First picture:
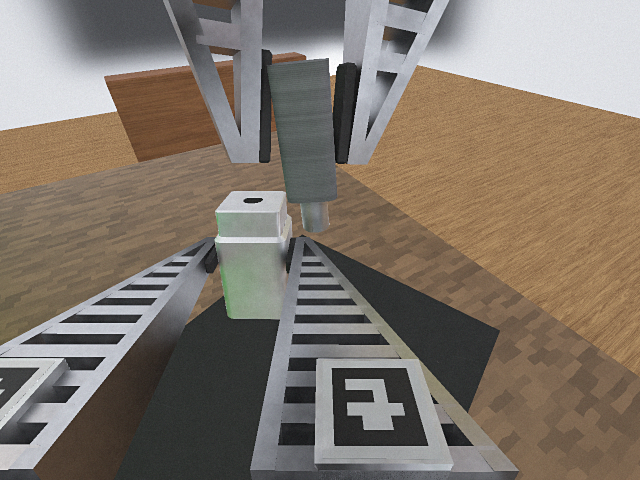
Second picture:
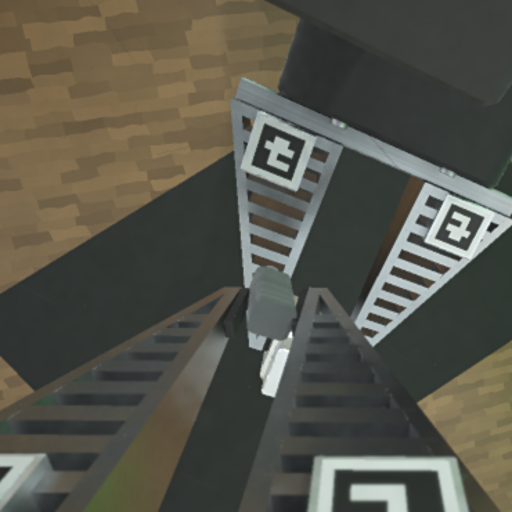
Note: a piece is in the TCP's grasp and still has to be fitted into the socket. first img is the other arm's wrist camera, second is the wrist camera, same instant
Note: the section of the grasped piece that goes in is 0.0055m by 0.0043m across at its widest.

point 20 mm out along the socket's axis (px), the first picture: [246, 135]
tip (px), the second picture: [269, 274]
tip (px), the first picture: [316, 226]
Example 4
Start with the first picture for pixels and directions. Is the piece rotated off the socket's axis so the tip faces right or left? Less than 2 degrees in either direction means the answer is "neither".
right
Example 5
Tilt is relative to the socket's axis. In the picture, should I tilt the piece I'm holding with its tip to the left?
Yes
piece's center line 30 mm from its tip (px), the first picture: [298, 61]
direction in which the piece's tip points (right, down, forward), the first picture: [0.09, 0.85, 0.53]
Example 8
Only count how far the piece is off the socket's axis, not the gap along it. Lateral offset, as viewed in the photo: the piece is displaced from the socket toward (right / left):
Right
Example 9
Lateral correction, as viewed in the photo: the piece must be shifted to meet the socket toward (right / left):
Left
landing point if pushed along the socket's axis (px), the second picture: [271, 265]
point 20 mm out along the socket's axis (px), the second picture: [294, 420]
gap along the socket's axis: 7.0 mm
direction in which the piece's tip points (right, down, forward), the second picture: [-0.20, -0.37, 0.91]
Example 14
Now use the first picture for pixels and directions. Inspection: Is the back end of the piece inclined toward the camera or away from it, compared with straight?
The back end is inclined 4° toward the camera.
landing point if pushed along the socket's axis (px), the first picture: [316, 255]
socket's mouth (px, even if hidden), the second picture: [297, 379]
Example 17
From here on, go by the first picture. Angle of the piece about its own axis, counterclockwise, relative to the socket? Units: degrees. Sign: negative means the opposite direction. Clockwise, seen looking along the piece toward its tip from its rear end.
-1
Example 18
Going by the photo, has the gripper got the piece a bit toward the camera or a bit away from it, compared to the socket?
A bit toward the camera, 38.7 mm.
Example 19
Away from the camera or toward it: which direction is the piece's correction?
Away from the camera.
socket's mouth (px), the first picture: [253, 200]
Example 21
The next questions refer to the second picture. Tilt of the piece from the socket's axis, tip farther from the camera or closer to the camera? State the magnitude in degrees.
farther, 4 degrees
